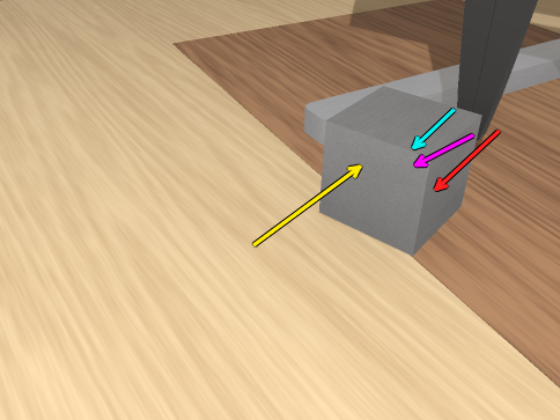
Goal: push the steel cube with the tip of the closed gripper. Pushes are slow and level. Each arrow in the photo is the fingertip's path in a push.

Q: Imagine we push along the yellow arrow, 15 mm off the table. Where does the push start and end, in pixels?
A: From [254, 244] to [359, 166]

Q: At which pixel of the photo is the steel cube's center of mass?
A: [397, 165]

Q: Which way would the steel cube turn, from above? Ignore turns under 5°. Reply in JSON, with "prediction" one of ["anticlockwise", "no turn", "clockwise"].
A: {"prediction": "clockwise"}
